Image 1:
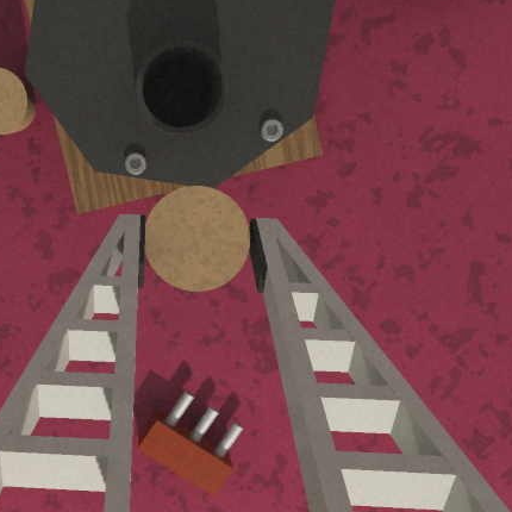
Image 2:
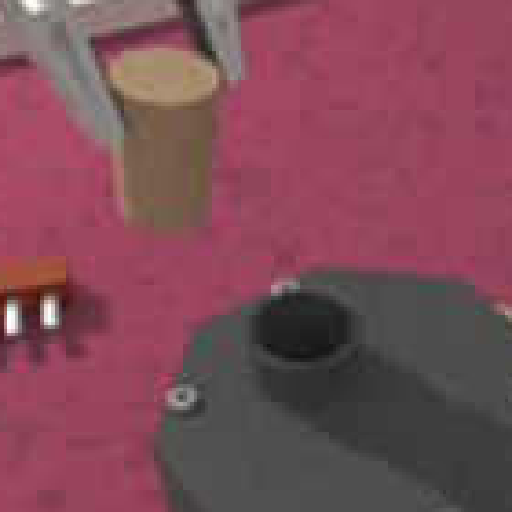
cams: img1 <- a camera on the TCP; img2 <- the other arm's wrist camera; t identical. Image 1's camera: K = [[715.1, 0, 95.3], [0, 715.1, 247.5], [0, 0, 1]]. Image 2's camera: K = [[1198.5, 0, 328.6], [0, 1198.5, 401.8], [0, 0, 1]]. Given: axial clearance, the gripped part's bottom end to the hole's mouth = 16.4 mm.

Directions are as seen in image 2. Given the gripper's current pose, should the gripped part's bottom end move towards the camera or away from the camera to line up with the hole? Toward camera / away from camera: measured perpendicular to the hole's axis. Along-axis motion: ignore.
Towards

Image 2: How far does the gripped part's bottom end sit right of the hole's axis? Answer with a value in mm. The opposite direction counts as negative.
-27.8

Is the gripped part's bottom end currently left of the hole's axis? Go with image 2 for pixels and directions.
Yes

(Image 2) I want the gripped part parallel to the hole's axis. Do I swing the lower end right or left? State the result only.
Right

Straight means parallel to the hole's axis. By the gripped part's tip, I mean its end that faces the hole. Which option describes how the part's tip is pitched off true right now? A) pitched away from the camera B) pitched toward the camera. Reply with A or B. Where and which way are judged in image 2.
B

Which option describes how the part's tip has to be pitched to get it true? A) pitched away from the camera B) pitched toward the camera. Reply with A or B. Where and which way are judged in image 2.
A

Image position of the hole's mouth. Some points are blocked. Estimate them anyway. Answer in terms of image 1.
x=182, y=87

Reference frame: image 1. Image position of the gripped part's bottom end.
x=206, y=229

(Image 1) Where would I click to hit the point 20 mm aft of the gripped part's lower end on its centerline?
x=200, y=234

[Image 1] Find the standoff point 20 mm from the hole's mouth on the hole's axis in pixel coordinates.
x=185, y=79

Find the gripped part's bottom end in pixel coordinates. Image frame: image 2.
x=164, y=207

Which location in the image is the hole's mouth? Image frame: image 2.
x=303, y=326

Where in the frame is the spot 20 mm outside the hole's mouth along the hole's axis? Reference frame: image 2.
x=297, y=260

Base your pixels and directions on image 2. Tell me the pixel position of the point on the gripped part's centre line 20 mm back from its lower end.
x=164, y=131

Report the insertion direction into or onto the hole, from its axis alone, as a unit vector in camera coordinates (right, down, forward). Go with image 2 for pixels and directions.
[0.05, 0.67, 0.74]

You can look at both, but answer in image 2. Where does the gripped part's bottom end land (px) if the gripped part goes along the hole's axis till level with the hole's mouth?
x=174, y=260

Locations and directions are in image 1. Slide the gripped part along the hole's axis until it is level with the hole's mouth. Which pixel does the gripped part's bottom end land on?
x=201, y=223
